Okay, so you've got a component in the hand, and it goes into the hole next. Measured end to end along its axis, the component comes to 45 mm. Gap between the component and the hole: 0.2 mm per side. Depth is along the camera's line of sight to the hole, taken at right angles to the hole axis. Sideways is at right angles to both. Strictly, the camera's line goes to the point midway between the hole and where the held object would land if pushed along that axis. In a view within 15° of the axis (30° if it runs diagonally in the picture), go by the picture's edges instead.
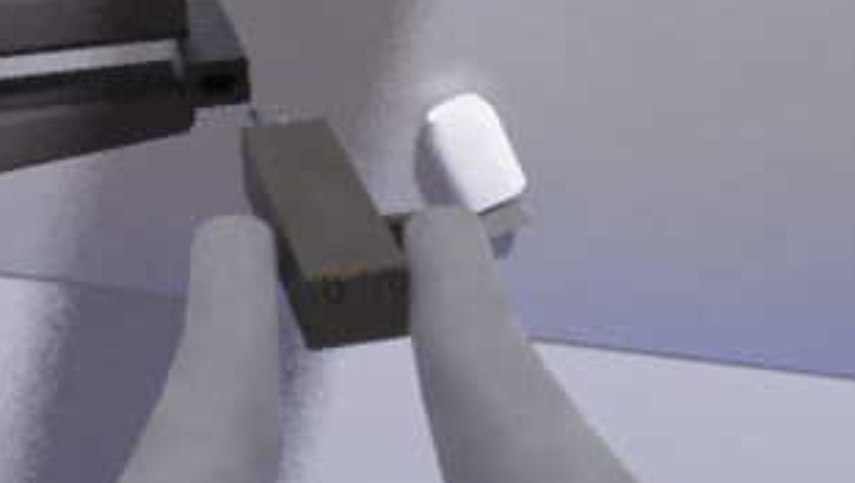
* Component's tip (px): (264, 112)
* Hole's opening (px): (218, 84)
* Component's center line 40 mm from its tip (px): (345, 281)
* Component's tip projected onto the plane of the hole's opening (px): (254, 92)
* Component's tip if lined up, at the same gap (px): (227, 105)
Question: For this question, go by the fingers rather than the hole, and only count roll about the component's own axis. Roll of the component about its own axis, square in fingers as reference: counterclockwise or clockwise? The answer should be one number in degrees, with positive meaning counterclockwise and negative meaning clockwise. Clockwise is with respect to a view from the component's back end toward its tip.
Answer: 0
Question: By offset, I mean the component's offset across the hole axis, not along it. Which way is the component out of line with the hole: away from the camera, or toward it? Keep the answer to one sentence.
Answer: It is out of line away from the camera.
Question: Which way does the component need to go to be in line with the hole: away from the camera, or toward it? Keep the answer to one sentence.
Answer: It needs to go toward the camera.
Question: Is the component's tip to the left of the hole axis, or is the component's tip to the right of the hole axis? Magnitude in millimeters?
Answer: Right, 3.5 mm
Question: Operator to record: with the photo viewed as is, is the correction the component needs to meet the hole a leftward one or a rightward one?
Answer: Leftward
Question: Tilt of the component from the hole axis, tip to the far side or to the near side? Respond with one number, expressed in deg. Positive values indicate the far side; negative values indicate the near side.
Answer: 0
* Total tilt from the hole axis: 0 degrees
